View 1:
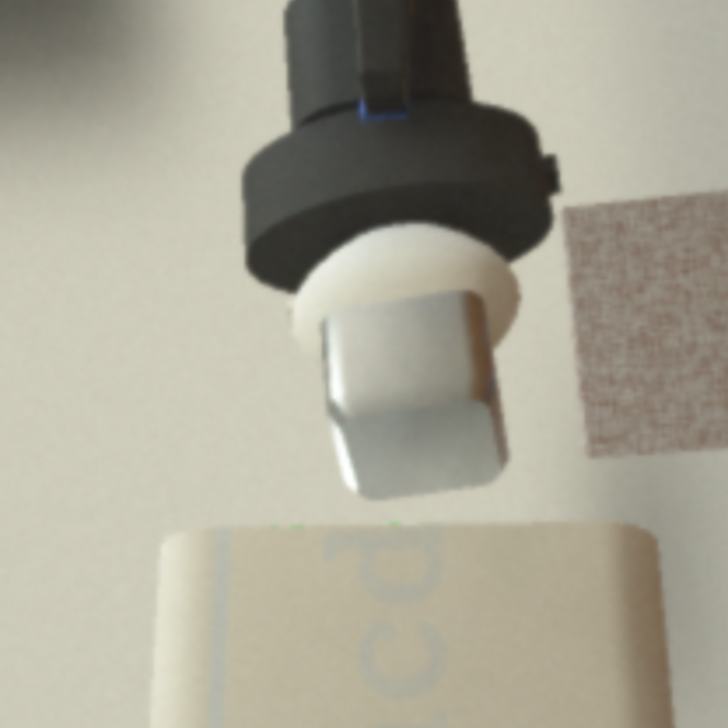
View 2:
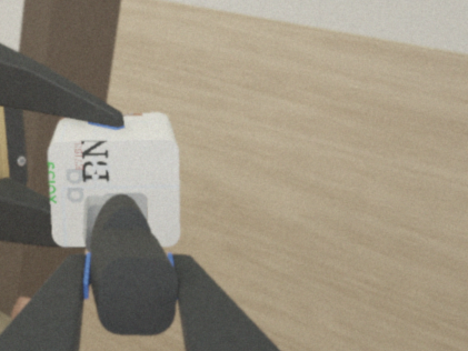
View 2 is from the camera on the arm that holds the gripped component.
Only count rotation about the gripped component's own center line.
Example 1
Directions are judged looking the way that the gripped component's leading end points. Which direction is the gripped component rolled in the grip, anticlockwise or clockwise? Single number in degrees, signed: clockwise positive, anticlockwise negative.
5
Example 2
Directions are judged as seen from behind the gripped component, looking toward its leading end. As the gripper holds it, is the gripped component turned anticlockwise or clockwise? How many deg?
5° clockwise
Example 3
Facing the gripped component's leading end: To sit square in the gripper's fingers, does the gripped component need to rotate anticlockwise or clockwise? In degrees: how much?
5° clockwise
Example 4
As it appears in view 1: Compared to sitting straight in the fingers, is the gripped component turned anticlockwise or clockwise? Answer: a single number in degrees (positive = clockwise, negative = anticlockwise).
-5
